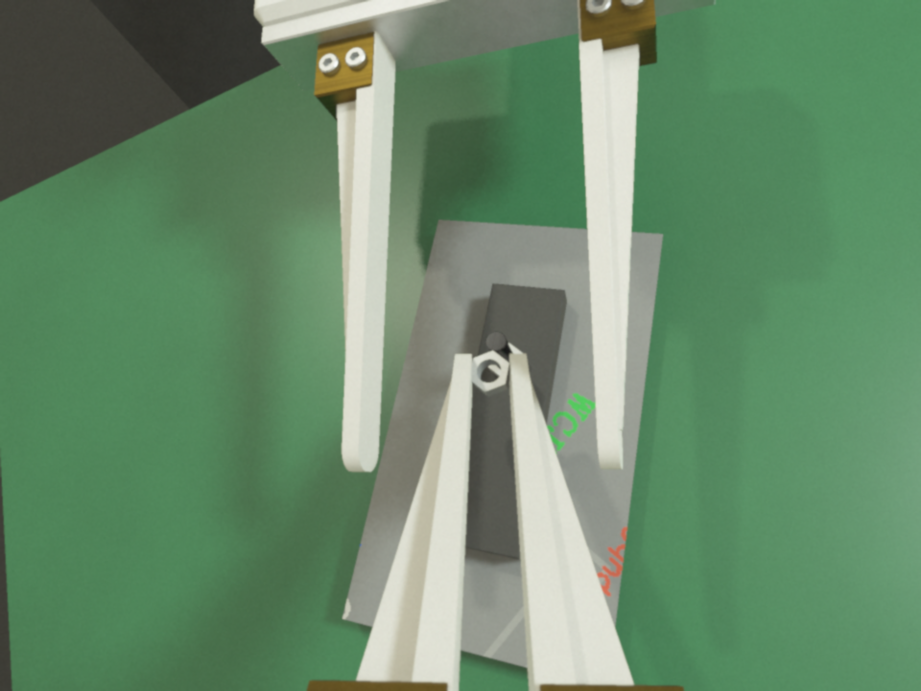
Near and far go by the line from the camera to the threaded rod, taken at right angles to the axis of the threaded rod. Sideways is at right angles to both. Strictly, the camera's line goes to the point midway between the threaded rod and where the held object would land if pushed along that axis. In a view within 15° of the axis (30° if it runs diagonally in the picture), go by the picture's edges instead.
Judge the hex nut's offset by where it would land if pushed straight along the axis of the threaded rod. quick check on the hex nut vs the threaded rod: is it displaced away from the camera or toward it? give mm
toward the camera, 10 mm
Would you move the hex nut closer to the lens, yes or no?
No
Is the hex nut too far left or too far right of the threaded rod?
left
